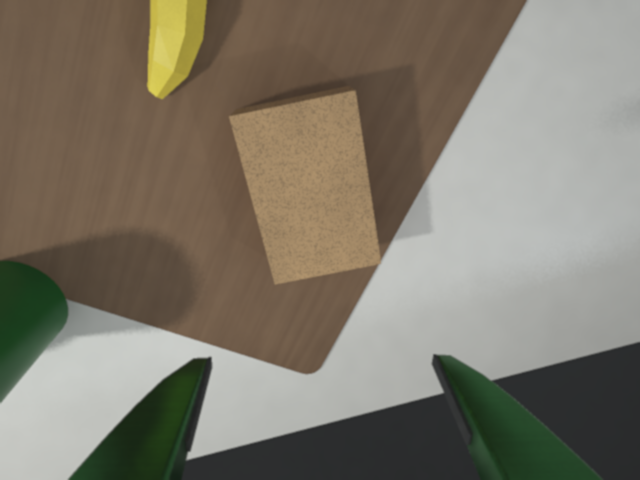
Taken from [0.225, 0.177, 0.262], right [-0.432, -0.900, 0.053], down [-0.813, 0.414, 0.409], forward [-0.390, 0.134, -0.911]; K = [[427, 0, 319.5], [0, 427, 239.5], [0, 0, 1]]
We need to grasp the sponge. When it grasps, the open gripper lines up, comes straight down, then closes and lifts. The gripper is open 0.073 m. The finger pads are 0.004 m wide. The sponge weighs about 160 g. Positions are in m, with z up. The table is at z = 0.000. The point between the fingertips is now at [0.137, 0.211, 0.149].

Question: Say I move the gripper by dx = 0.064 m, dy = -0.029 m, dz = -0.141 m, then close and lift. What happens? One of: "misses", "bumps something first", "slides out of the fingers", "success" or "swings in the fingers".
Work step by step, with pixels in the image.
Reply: Open fingertips: [241, 94] and [370, 97]
Their height above the table: 0.008 m
Way in: clear.
The fingers overlap it by 0.021 m from their tips.
They meet a corner or a slope.
That's too steep for friction to hold.
Answer: slides out of the fingers
